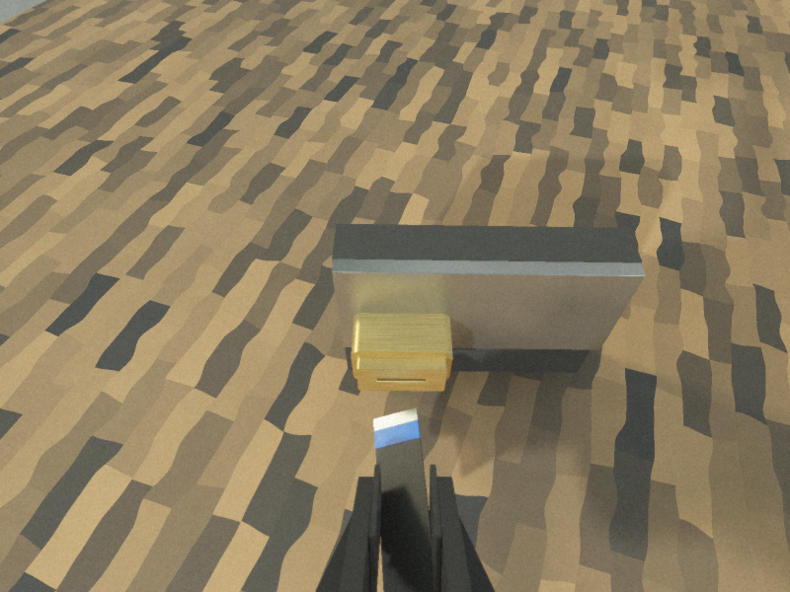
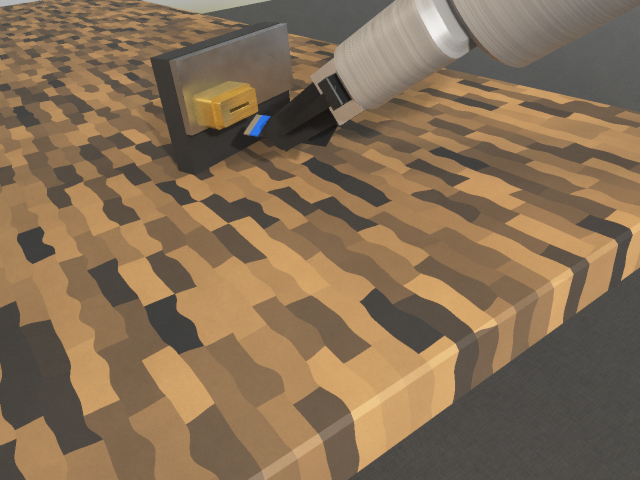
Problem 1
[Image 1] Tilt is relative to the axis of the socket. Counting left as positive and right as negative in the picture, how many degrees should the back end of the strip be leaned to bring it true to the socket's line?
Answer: 5°

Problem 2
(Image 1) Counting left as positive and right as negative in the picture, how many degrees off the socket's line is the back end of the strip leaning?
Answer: -5°

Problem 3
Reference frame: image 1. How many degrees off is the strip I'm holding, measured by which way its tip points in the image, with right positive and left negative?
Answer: -5°

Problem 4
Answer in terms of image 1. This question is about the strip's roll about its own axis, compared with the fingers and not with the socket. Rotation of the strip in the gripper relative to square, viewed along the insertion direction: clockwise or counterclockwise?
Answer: Counterclockwise

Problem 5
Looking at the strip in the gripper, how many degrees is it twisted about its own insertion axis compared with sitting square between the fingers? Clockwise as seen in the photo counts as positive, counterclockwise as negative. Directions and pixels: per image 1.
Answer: -23°

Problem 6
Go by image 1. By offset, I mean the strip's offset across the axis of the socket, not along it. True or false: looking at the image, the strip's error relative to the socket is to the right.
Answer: False

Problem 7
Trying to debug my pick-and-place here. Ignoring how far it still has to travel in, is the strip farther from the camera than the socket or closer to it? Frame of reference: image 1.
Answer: Farther

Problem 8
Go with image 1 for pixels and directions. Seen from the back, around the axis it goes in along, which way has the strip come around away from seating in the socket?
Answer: Counterclockwise

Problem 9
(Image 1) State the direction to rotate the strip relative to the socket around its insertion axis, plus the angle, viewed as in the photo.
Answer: clockwise, 24°

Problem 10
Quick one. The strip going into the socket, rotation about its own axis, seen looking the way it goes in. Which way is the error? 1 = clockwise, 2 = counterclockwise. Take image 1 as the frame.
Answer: 2
